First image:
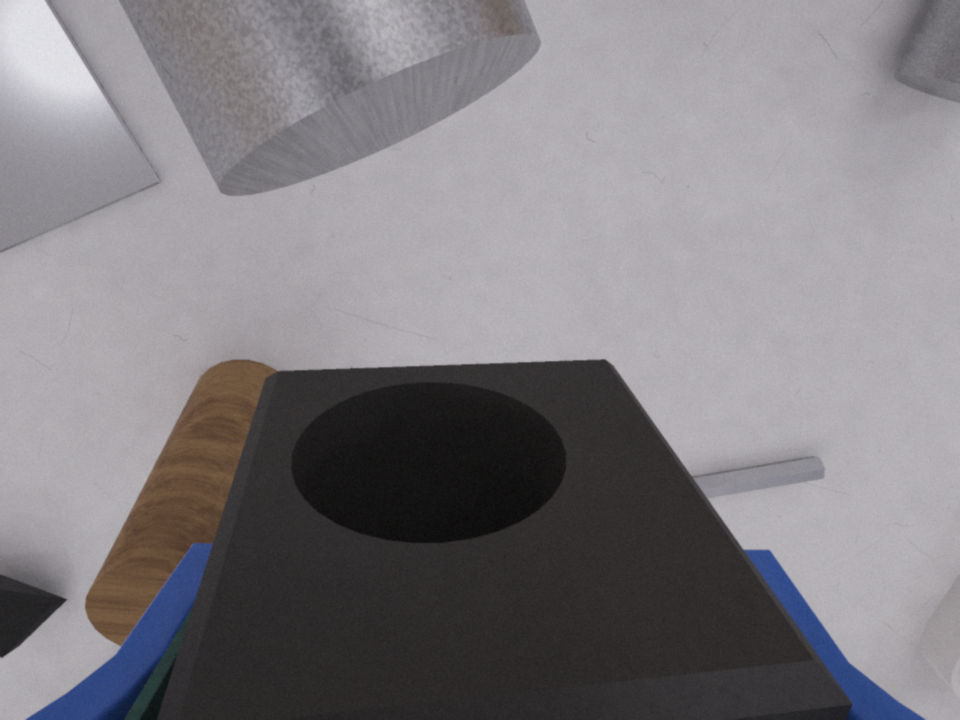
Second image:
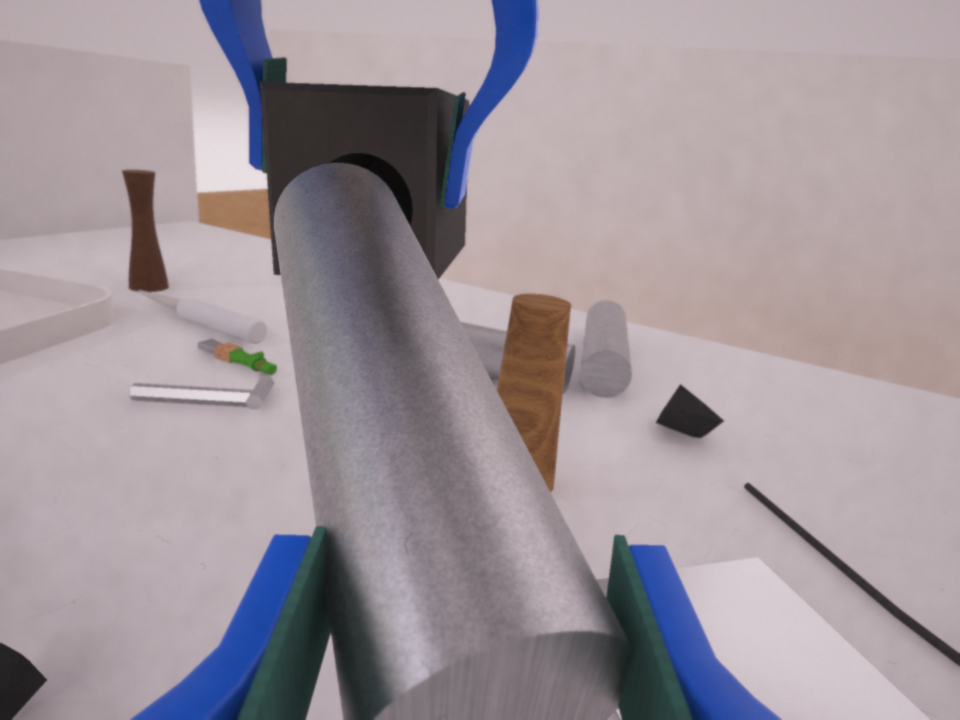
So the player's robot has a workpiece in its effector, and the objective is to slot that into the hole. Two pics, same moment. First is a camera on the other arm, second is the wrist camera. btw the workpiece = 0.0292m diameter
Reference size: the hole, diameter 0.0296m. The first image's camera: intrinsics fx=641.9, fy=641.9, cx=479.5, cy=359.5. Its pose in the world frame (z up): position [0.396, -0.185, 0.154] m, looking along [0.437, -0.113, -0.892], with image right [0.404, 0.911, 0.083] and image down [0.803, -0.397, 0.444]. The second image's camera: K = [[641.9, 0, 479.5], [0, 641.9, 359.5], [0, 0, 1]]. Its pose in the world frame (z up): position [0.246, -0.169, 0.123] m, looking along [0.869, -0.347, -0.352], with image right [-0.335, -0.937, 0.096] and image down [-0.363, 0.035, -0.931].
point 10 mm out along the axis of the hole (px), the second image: (351, 211)
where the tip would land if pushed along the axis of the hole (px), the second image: (375, 208)
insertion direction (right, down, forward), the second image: [0.11, -0.33, 0.94]
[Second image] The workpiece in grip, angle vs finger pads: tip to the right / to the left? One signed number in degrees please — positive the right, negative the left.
-18
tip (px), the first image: (382, 123)
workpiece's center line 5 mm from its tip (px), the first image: (356, 65)
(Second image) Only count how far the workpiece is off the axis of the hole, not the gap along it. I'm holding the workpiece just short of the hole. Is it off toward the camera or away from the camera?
It's off toward the camera.
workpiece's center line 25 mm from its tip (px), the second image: (355, 274)
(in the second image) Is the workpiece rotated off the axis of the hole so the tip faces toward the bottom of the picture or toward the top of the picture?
up
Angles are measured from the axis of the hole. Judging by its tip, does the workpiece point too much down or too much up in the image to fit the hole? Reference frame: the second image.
up
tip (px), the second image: (338, 224)
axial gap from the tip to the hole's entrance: 33.5 mm
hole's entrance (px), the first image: (430, 447)
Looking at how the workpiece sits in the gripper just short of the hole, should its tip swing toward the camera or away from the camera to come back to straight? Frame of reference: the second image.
Its tip should swing 17° toward the camera.
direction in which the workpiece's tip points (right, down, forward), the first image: [0.41, 0.89, 0.21]
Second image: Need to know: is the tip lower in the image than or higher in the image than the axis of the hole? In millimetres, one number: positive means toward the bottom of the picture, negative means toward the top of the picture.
1.7
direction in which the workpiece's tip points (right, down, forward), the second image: [-0.30, -0.58, 0.76]
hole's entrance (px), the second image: (361, 207)
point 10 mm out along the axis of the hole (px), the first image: (430, 366)
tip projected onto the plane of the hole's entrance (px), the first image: (393, 449)
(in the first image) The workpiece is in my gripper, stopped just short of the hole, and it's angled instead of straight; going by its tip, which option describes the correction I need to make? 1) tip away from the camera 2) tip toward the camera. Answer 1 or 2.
1
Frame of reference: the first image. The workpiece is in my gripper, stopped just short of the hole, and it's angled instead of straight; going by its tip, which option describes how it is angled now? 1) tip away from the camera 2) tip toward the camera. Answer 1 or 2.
2
